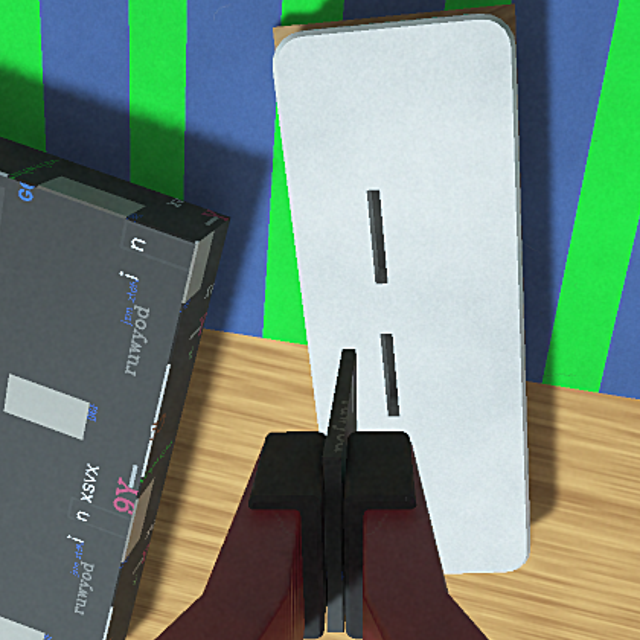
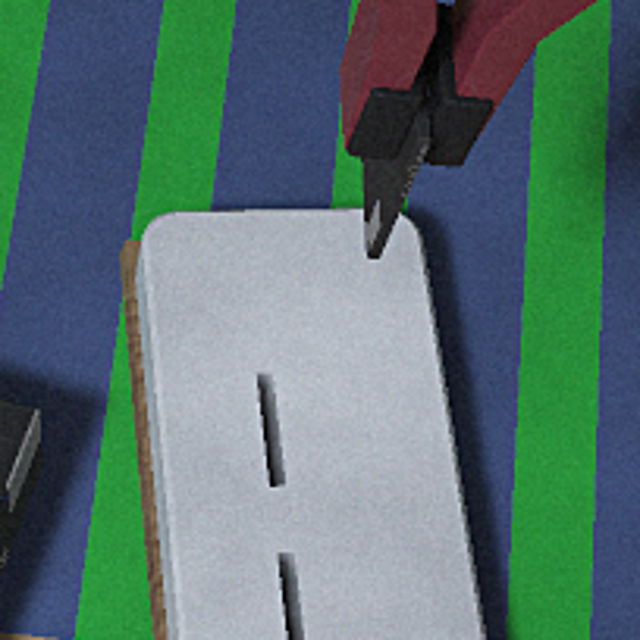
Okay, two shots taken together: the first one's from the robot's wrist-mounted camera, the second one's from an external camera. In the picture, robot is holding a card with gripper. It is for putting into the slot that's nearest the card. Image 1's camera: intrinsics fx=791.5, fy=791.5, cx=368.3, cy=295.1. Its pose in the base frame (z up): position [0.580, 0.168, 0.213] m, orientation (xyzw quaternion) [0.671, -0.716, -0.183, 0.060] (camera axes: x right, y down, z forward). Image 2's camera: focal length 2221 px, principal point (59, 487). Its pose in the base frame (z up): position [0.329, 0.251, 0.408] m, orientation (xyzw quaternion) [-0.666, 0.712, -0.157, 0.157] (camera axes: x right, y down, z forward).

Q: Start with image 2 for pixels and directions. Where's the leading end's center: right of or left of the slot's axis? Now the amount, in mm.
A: right, 2.9 mm
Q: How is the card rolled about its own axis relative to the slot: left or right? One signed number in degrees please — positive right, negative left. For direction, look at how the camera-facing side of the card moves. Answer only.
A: -5
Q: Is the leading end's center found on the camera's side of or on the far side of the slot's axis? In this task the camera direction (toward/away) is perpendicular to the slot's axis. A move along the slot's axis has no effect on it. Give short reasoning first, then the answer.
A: Image 2: leading end at (369, 196), slot at (271, 428)
Image 1: leading end at (350, 420), slot at (377, 237)
Let g be the gap along the axis, d the offset away from image 2's camera, and s the offset to the right in image 2
s ≈ 2.9 mm
In image 2 it looks 40.3 mm out along the axis: 0.49 g + 0.87 d - 0.01 s = 40.3
In image 1 it looks 28.4 mm out along the axis: 0.28 g - 0.96 d + 0.08 s = 28.4
Solving: g = 88.5 mm, d = -3.5 mm
Final answer: camera's side
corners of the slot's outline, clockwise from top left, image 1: (366, 190), (379, 189), (388, 283), (375, 284)
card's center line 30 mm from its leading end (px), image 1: (335, 538)
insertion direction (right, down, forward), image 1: [0.08, -0.34, 0.94]
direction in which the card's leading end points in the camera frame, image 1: [0.04, -0.32, 0.95]
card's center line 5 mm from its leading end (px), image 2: (376, 178)
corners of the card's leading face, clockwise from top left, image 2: (359, 135), (372, 136), (379, 259), (366, 258)
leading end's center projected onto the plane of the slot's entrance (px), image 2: (279, 448)
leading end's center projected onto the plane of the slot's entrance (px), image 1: (383, 253)
